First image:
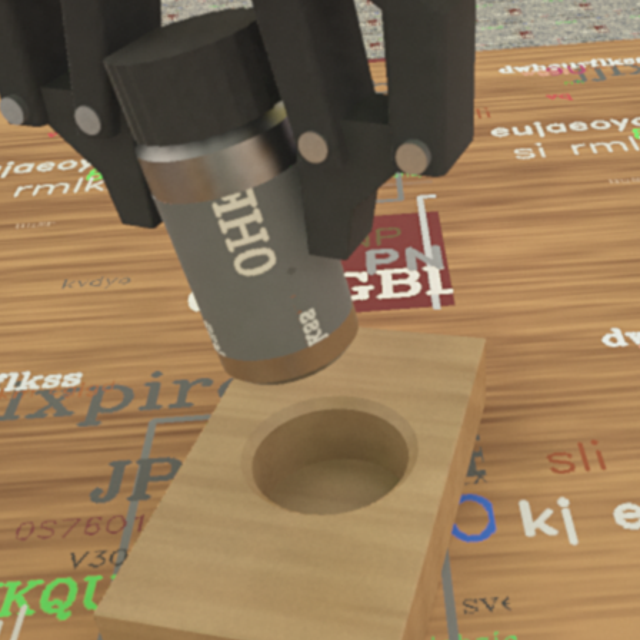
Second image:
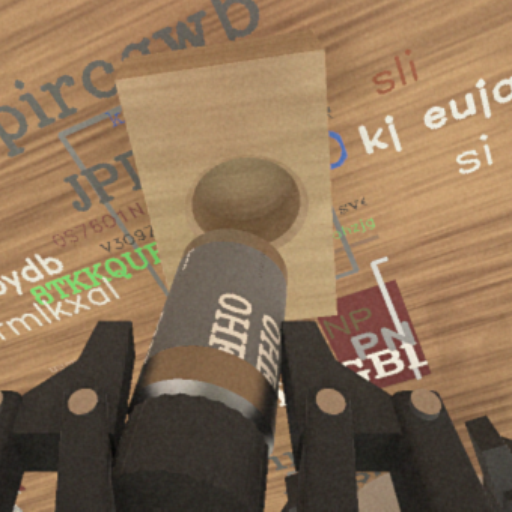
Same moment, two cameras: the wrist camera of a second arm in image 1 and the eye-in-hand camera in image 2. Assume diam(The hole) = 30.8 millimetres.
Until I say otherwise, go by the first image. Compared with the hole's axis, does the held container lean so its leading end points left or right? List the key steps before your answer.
Leading end at [293, 350]
50 mm back along its center line: [196, 75]
If it were straight, that would be at [252, 72]
The difference has a component of 57.1 px left
At about 6.75 px/mm, that's 57.1 / 6.75 = 8.5 mm
Its back end leans asin(8.5 / 50) = 10° that way, so its leading end points right
Answer: Right
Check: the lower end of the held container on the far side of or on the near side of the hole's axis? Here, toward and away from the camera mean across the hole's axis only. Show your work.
The first image: leading end at [293, 350], hole at [329, 451]
The second image: leading end at [234, 266], hole at [246, 208]
Let g be the gap along the axis, d the offset away from the first image's camera, and s the offset to the right in the first image
s ≈ -4.1 mm
In the first image it looks 18.9 mm out along the axis: 0.75 g + 0.66 d + 0.01 s = 18.9
In the second image it looks 13.5 mm out along the axis: 0.57 g - 0.75 d - 0.32 s = 13.5
Solving: g = 23.7 mm, d = 1.8 mm
Answer: Far side
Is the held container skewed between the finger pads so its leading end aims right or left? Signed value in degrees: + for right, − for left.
11
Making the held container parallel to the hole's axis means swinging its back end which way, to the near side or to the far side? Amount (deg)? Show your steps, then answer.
If it were straight, the held container would be seen about 55° from end-on
It's seen about 61° from end-on
Its back end leans 61 - 55 = 6° to the far side, so its leading end points to the near side
Answer: Near side, 6°
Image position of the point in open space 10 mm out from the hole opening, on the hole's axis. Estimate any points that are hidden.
[324, 411]
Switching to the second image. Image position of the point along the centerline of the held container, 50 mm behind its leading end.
[188, 478]
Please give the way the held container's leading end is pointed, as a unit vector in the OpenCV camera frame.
[0.19, -0.48, 0.86]
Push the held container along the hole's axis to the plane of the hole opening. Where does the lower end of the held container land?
[230, 210]
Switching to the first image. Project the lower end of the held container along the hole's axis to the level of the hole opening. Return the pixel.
[307, 448]
